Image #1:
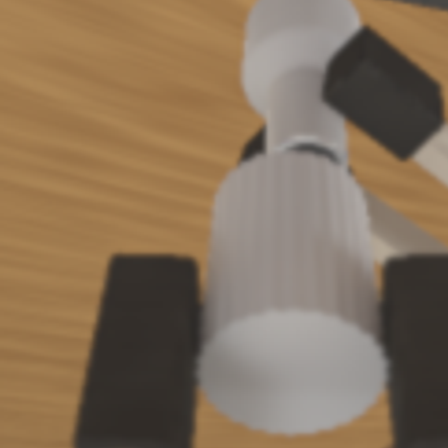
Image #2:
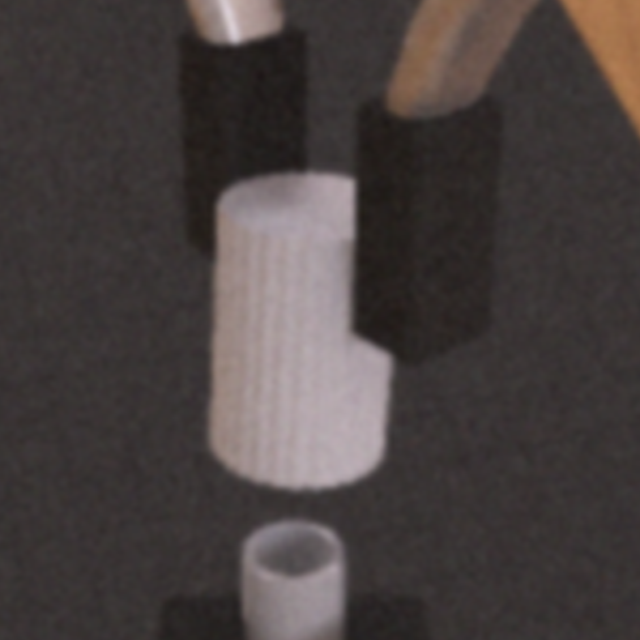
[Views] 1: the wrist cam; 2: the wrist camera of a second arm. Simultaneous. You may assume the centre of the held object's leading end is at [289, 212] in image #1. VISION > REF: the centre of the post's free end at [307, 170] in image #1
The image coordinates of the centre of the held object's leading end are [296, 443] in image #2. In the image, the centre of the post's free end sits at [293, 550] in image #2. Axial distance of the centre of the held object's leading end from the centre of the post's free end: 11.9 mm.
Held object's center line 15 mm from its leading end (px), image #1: [290, 292]
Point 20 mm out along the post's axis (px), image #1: [310, 272]
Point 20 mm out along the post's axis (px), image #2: [292, 395]
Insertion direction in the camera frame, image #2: [0.03, 0.87, 0.50]
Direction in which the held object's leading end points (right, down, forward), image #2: [-0.03, 0.88, 0.47]
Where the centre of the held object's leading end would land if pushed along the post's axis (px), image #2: [296, 532]
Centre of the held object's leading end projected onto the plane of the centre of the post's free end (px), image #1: [289, 155]

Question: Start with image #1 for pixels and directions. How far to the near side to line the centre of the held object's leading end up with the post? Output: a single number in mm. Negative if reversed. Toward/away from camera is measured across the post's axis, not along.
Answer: -2.5

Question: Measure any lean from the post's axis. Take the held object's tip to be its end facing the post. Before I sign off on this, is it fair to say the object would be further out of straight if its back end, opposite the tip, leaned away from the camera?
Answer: No

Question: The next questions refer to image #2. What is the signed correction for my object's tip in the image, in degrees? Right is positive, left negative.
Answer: 3°

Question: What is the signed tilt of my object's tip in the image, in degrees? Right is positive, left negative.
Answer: -3°
